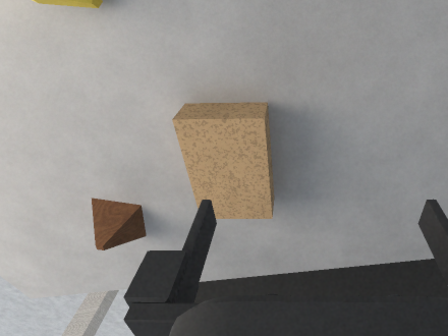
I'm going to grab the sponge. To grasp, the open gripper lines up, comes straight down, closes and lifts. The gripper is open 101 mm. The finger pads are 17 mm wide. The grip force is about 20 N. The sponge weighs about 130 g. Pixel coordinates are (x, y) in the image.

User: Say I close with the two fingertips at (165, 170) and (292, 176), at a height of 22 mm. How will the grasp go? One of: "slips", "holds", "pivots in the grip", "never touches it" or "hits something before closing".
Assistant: holds
